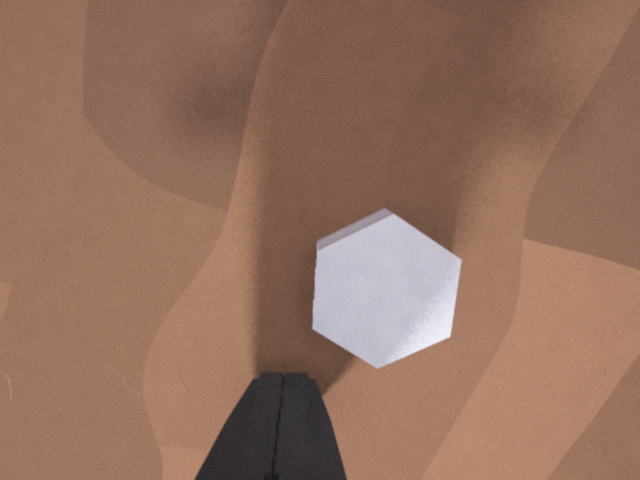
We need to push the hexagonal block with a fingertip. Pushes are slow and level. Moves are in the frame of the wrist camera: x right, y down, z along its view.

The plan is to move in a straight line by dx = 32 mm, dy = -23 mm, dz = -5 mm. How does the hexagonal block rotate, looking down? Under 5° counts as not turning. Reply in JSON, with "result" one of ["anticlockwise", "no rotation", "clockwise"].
{"result": "anticlockwise"}

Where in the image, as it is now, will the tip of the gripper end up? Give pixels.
(385, 329)
